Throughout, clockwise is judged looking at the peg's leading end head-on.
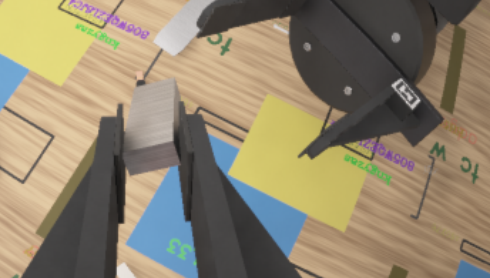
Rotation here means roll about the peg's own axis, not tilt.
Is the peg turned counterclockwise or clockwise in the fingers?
Clockwise
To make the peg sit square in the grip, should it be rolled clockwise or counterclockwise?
Counterclockwise
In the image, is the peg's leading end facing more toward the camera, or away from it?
Away
